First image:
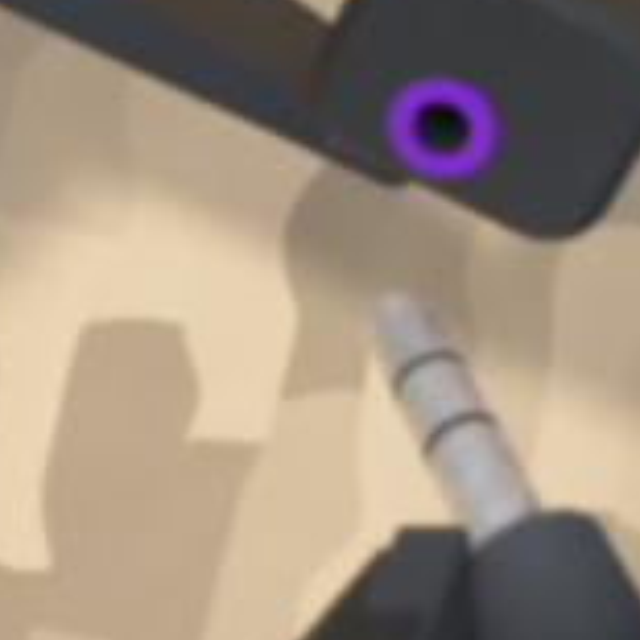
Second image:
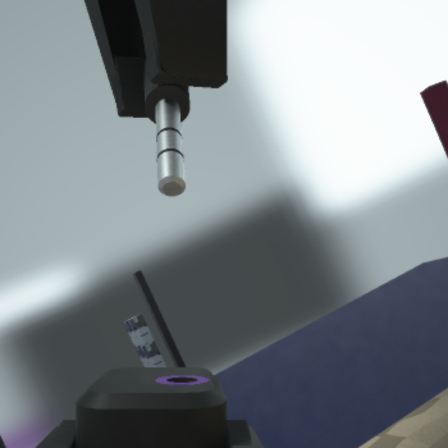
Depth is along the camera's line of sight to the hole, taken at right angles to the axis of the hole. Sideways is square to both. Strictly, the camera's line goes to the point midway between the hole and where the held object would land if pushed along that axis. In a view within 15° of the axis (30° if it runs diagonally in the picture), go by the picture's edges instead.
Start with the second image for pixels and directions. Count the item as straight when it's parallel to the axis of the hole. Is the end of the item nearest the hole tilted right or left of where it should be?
right

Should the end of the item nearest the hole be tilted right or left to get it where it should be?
left

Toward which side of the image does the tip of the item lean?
Right

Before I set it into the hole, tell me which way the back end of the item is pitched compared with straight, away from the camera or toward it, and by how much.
Away from the camera by 32°

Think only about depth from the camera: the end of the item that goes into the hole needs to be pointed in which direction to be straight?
Away from the camera

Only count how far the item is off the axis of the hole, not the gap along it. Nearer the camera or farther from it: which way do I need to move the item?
Nearer the camera.

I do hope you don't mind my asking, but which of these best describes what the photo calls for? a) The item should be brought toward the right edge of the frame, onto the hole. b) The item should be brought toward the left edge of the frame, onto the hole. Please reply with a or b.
a

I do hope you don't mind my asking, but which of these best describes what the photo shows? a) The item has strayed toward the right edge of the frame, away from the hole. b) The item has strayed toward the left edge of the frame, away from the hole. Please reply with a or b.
b

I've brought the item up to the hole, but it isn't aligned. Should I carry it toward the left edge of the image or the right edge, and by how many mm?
The right edge, 2.1 mm
